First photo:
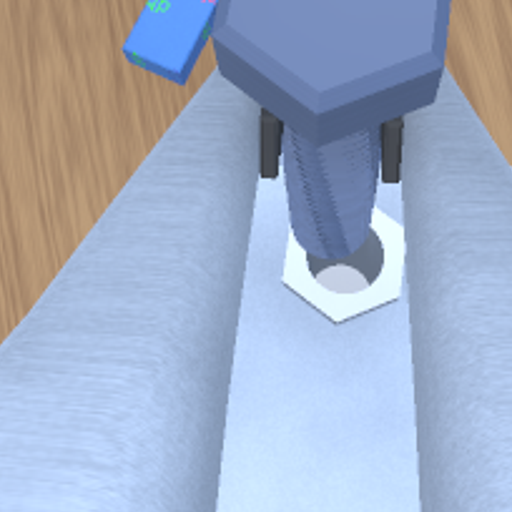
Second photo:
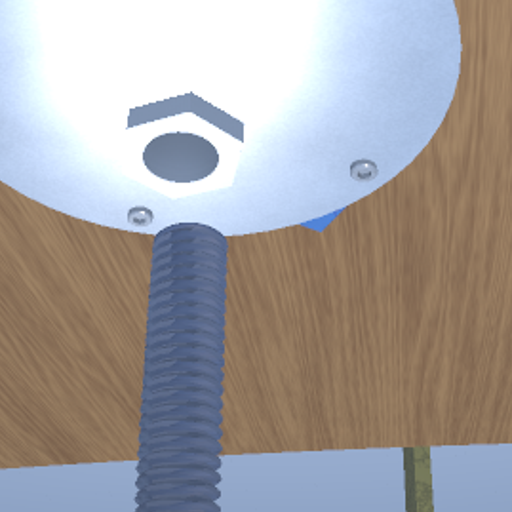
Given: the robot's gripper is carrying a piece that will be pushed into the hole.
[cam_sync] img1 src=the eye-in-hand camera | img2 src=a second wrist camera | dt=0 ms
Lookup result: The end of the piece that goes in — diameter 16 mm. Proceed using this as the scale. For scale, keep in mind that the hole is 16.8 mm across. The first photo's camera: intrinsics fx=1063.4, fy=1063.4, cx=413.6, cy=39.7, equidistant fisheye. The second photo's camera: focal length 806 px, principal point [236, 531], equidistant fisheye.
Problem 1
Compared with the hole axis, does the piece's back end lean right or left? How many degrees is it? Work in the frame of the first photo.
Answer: 0°
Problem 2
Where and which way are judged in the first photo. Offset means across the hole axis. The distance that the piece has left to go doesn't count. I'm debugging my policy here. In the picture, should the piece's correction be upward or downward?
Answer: Downward
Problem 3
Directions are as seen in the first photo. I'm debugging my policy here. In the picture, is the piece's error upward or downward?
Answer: Upward
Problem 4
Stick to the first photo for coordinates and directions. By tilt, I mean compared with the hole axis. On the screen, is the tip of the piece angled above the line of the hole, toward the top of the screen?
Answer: No
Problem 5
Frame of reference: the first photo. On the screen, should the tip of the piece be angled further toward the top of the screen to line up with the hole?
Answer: Yes
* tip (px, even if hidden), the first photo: [330, 221]
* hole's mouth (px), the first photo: [345, 255]
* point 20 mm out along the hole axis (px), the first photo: [347, 238]
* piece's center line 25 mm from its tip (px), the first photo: [331, 186]
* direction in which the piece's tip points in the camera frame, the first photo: [-0.08, 0.41, 0.91]
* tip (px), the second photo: [190, 242]
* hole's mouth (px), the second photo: [180, 158]
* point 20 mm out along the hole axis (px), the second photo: [174, 226]
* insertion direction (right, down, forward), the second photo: [0.02, -0.95, 0.30]
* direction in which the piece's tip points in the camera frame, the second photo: [0.02, -0.97, 0.25]
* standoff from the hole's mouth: 21.7 mm
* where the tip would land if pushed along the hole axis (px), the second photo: [195, 167]
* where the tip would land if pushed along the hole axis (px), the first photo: [329, 242]
